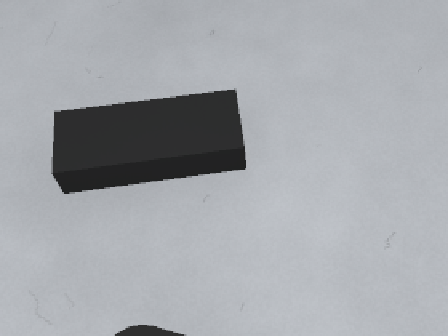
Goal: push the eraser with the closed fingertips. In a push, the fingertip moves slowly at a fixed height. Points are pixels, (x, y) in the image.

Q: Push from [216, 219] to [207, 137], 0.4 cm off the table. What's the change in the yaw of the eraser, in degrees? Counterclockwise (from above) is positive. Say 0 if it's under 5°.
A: 28
